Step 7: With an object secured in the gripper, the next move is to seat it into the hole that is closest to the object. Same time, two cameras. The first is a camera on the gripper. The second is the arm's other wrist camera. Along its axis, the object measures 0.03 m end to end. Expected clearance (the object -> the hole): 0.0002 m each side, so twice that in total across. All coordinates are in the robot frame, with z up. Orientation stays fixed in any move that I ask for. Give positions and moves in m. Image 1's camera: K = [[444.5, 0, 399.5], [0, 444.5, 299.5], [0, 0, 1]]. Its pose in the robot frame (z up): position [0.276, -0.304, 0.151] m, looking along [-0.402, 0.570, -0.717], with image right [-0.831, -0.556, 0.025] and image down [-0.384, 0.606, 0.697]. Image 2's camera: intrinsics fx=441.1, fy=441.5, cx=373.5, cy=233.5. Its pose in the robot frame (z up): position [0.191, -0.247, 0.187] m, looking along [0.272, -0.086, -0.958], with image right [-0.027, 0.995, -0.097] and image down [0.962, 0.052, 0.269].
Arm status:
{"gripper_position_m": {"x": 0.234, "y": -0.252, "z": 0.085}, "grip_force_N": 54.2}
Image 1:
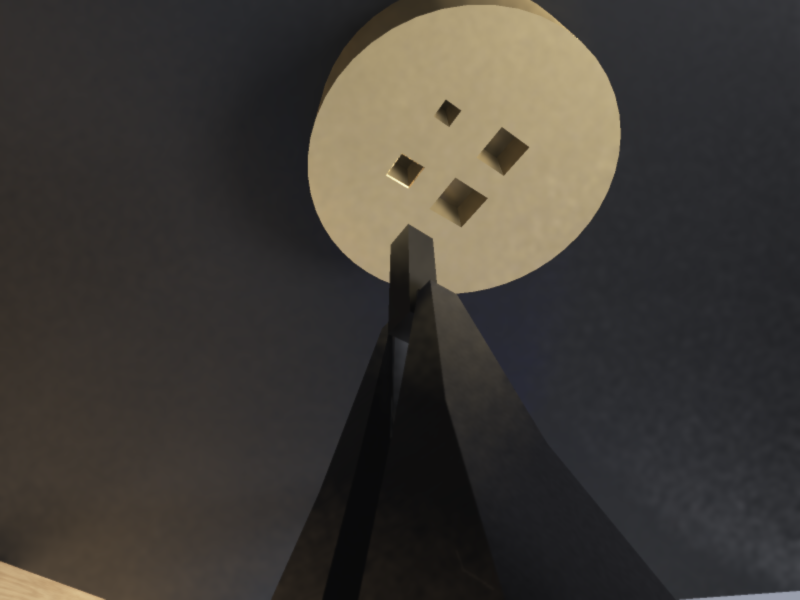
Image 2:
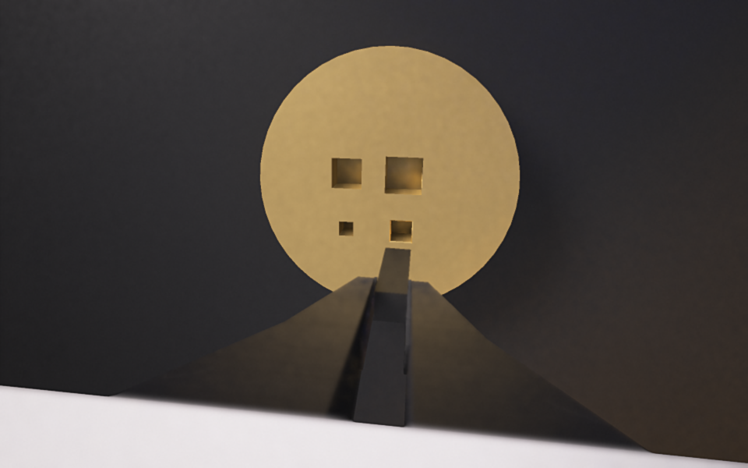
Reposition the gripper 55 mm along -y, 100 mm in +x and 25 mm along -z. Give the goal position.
{"x": 0.334, "y": -0.307, "z": 0.060}
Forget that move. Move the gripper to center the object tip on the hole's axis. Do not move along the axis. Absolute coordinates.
{"x": 0.235, "y": -0.252, "z": 0.085}
